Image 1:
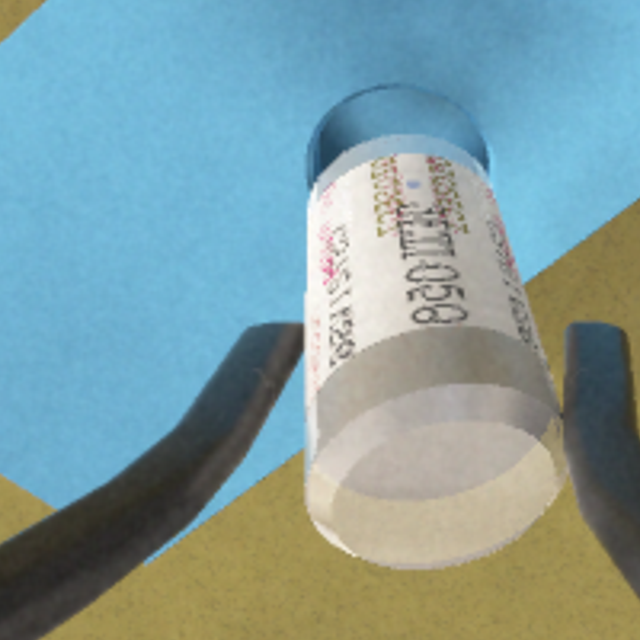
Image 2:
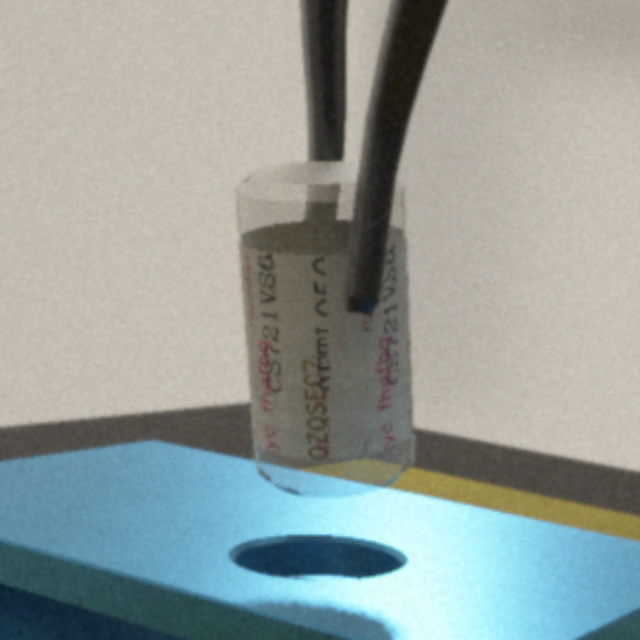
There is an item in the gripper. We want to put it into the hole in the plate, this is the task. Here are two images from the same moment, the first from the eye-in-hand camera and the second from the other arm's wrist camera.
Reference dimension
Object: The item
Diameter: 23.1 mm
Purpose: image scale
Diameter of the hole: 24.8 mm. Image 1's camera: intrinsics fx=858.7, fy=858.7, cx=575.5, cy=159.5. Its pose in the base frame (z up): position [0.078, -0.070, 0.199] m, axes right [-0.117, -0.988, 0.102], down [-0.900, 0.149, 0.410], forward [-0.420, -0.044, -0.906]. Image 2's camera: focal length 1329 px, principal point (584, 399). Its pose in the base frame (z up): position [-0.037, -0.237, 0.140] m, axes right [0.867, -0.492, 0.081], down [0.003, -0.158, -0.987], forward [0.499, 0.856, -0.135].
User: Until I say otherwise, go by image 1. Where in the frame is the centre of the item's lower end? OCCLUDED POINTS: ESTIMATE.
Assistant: (402, 204)
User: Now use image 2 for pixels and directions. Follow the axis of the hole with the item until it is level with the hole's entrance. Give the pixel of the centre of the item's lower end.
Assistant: (331, 558)
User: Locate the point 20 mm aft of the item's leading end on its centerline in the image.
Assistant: (329, 343)
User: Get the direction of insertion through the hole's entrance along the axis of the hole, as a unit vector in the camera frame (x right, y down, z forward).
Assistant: [-0.08, 0.99, 0.14]
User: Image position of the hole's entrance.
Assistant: (319, 556)
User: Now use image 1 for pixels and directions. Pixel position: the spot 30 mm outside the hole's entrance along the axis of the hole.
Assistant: (379, 288)
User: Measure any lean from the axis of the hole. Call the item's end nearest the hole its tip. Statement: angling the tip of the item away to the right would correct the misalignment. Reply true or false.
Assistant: true
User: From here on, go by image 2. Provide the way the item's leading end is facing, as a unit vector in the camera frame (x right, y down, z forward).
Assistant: [-0.01, 0.95, 0.33]
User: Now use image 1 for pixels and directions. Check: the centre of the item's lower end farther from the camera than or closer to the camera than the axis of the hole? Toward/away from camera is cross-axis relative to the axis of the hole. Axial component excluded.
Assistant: closer
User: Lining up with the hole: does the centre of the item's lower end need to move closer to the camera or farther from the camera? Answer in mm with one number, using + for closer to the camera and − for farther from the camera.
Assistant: -1.8
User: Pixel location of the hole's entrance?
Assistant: (401, 173)
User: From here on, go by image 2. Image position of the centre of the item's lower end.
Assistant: (336, 473)
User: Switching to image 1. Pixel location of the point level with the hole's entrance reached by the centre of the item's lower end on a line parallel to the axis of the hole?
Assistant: (409, 162)
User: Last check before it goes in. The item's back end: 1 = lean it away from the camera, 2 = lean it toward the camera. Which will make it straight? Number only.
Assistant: 2
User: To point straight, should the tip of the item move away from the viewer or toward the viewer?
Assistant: away
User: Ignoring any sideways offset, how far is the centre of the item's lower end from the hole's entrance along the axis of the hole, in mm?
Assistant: 12.9 mm
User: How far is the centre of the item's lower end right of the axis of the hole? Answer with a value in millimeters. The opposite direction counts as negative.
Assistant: 0.8
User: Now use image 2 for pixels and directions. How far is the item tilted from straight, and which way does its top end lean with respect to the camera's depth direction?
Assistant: 10.3 degrees, top end toward the camera
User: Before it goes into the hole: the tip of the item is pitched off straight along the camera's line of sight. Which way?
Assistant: Away from the lens
